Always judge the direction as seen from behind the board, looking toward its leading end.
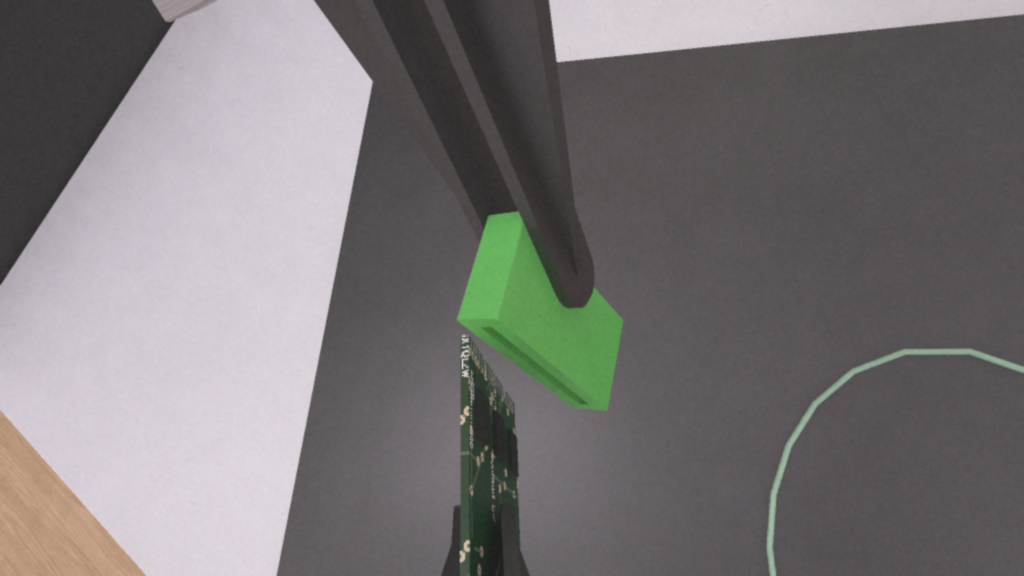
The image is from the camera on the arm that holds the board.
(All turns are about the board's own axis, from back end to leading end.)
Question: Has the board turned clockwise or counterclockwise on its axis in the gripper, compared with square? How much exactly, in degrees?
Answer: Counterclockwise, 14.7°
